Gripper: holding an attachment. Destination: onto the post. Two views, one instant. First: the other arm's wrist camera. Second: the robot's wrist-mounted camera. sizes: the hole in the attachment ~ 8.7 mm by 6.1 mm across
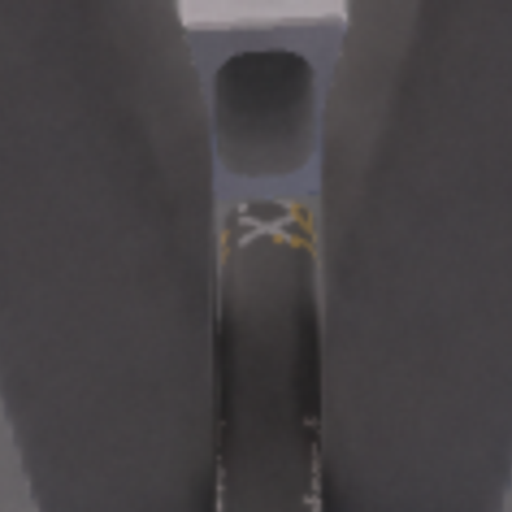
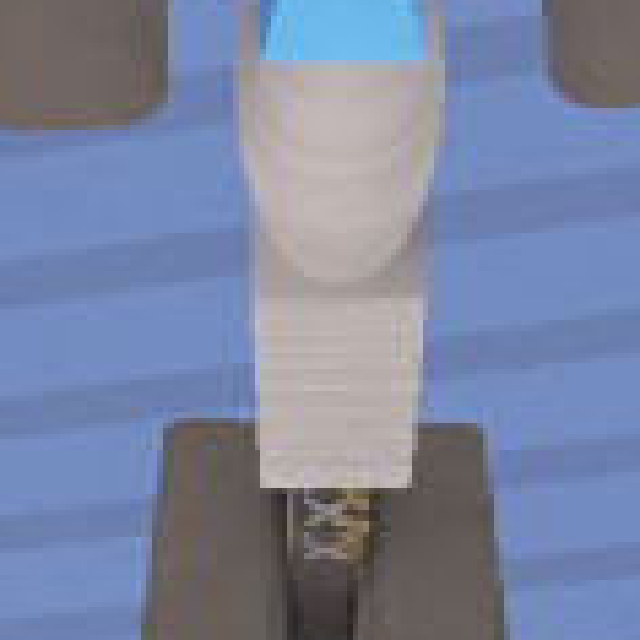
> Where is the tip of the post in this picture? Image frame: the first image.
(270, 262)
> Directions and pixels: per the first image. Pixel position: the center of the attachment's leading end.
(265, 116)
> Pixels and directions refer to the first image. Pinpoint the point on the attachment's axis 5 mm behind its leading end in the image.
(261, 58)
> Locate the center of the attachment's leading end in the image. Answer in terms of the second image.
(334, 406)
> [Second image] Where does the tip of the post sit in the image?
(330, 484)
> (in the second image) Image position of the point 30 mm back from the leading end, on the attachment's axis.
(339, 125)
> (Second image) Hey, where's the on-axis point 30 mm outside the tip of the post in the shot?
(357, 209)
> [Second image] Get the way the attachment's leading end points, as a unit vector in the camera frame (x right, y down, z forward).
[0.01, 0.41, 0.91]
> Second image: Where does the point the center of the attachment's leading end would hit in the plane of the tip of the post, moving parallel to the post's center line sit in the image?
(325, 500)
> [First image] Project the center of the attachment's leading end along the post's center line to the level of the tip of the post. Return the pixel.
(264, 243)
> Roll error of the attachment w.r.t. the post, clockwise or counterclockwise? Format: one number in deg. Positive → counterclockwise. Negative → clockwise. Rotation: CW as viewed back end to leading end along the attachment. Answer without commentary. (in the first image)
0
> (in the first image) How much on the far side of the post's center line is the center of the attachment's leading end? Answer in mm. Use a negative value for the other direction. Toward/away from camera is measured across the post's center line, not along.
-1.3
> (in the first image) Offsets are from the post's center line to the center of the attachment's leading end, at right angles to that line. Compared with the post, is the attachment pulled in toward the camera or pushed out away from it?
Pulled in
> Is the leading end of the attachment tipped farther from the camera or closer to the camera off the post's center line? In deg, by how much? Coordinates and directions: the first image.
Farther, 5°
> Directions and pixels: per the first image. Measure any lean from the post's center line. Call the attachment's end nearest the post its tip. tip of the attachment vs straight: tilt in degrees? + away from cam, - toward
+5°
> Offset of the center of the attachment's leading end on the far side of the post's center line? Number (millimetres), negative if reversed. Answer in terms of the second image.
-1.3
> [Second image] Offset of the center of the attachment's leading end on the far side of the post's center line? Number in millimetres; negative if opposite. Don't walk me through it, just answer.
-1.3
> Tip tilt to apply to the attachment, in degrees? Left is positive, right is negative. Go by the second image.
+2°
